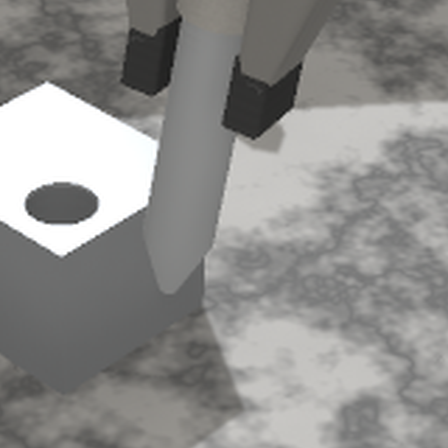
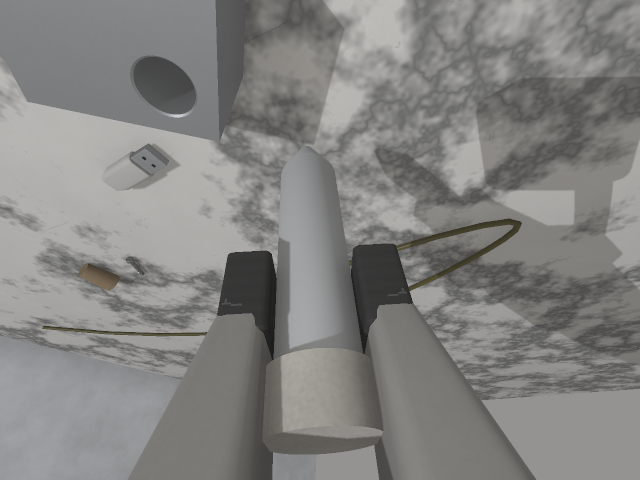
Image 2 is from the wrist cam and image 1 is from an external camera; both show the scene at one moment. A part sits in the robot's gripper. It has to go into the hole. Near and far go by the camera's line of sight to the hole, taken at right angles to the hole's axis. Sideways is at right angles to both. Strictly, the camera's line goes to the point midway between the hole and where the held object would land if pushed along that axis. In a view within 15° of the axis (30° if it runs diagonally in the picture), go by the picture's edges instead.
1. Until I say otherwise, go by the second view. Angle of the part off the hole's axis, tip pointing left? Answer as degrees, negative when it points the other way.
2
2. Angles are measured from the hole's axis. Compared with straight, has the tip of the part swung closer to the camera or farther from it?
farther
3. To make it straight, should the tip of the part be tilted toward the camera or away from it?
The tip should be tilted 8° toward the camera.
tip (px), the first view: (167, 288)
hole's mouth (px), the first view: (61, 203)
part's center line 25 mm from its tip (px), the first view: (186, 194)
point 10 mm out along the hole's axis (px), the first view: (61, 168)
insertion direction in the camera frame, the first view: [-0.03, 0.81, 0.58]
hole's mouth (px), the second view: (164, 88)
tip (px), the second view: (306, 151)
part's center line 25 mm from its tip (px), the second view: (309, 202)
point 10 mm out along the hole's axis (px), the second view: (152, 109)
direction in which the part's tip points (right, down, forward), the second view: [-0.06, -0.73, 0.68]
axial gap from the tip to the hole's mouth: 3 mm
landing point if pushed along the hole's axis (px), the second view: (307, 146)
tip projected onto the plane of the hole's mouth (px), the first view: (167, 298)
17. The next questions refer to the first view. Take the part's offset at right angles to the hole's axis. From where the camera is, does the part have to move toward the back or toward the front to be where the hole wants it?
back
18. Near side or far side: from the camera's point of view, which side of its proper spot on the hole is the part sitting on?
Near side
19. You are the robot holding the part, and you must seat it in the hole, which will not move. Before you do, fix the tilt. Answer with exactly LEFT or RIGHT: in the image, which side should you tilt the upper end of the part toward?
LEFT
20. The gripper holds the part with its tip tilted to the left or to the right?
The tip is tilted to the left.
